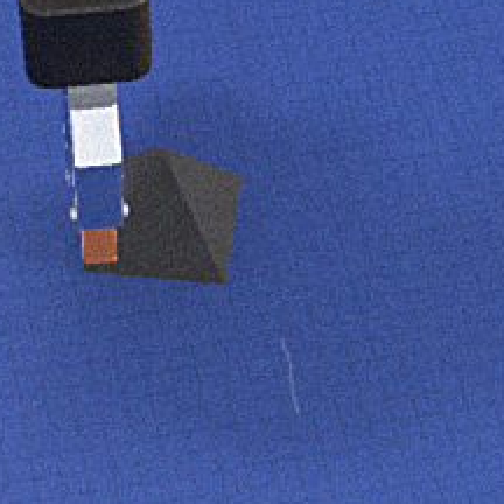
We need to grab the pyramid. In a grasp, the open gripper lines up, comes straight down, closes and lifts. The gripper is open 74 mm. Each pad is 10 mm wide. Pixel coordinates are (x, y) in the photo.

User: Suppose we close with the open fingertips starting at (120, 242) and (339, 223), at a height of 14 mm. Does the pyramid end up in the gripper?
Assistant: No.
